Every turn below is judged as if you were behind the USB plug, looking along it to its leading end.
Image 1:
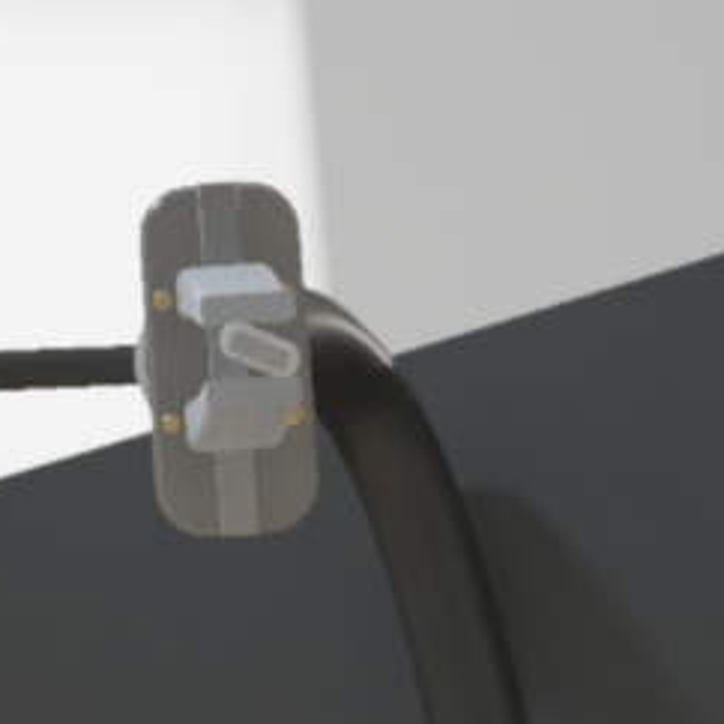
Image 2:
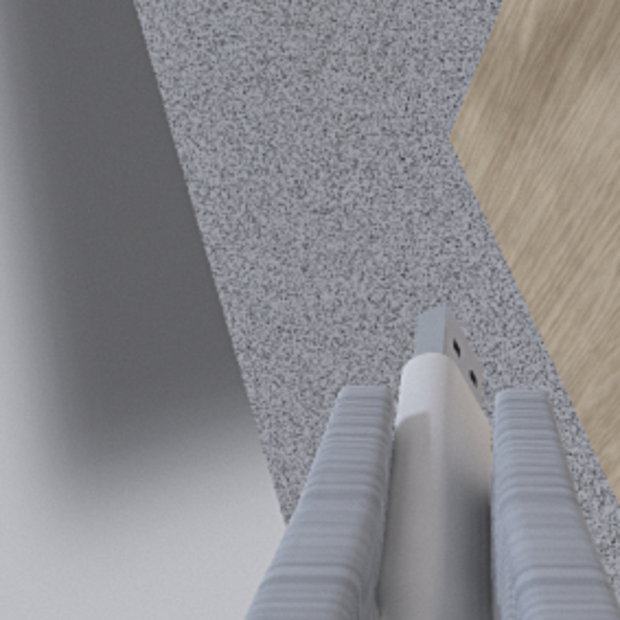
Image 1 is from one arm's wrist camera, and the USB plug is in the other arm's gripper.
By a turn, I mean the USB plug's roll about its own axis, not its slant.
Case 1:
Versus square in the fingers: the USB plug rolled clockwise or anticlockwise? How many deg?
27° anticlockwise
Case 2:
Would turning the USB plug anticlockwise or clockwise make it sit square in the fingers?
clockwise
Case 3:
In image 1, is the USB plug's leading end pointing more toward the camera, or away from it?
toward
